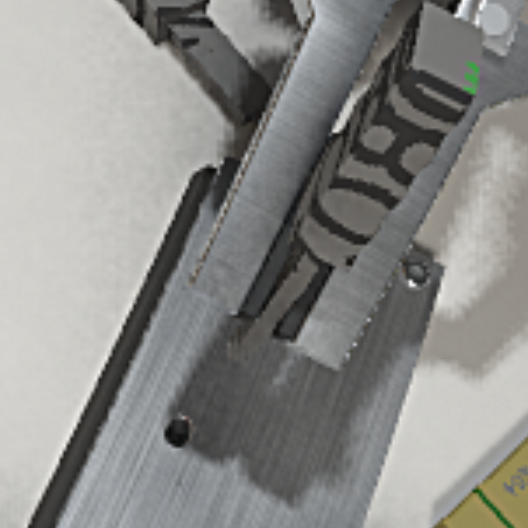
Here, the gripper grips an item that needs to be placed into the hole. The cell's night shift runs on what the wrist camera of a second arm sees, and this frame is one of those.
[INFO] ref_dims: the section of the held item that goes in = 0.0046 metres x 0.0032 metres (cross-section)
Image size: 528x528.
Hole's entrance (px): x=178, y=431
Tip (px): x=237, y=348
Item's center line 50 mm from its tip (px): x=387, y=138
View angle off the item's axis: 39°
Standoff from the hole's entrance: 23.6 mm
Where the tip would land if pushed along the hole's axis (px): x=188, y=409
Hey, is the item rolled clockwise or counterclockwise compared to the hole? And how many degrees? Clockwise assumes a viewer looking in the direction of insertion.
Hard to tell from this view: probably between 9° clockwise and 21° counterclockwise. A closer look or another angle would help.
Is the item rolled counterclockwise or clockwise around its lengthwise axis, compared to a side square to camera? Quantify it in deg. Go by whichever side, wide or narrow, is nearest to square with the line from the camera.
Hard to tell from this view: probably between 3° counterclockwise and 34° counterclockwise. A closer look or another angle would help.
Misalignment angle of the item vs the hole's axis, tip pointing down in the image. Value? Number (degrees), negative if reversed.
6
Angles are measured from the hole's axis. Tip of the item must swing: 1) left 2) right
2
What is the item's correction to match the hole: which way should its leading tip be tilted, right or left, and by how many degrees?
Right, 3 degrees
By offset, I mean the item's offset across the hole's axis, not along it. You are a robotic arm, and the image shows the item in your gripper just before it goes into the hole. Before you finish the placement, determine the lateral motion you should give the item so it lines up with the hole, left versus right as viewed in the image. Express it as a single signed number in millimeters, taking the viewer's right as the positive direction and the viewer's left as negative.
-2.1 mm
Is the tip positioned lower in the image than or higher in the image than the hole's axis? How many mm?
Higher, 3.9 mm
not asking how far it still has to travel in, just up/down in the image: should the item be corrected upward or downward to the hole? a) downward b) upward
a
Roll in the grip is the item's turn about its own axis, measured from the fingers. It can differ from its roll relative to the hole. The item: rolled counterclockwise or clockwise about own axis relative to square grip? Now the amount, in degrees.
Hard to tell from this view: somewhere between 12° clockwise and 19° counterclockwise. A closer look or another angle would help.
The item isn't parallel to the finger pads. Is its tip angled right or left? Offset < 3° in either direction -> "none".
none
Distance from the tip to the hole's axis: 4.4 mm
